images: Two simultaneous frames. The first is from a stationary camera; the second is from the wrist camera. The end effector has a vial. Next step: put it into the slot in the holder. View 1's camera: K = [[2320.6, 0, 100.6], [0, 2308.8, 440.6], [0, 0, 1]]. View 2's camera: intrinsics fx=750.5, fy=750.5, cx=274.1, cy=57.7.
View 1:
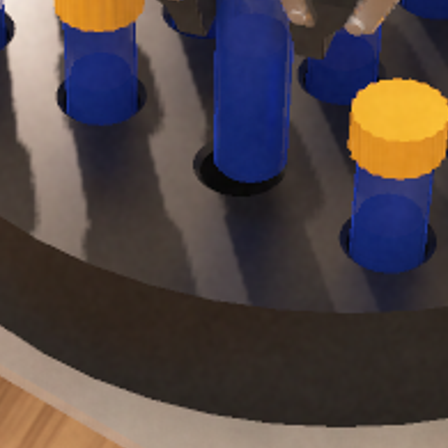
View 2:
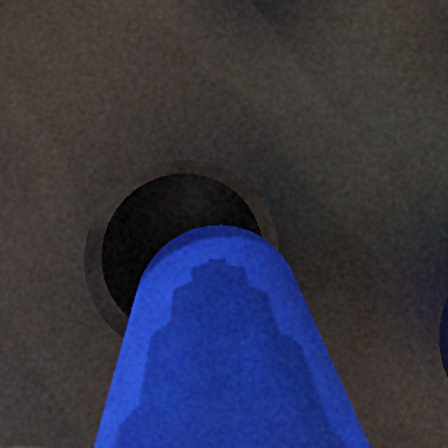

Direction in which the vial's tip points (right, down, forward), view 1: [0.02, 0.62, 0.79]

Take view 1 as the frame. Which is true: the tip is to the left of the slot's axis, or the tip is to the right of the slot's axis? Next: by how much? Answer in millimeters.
Right, 2.8 mm

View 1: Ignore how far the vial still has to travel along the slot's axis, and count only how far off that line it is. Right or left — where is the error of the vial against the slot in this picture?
Right
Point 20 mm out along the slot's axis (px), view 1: [241, 110]
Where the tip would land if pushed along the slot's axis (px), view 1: [249, 179]

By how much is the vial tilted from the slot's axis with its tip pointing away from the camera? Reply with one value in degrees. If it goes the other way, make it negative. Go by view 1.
3.7

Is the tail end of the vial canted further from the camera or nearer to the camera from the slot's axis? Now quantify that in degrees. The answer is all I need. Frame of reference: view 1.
Nearer, 3.7 degrees
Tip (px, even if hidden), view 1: [250, 158]
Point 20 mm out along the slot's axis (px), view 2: [174, 292]
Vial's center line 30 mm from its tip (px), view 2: [226, 415]
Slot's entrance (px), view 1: [239, 165]
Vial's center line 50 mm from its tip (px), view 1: [255, 21]
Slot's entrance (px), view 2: [182, 257]
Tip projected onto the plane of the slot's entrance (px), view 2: [217, 290]
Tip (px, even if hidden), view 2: [217, 304]

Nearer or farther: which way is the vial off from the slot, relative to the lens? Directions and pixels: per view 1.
Nearer
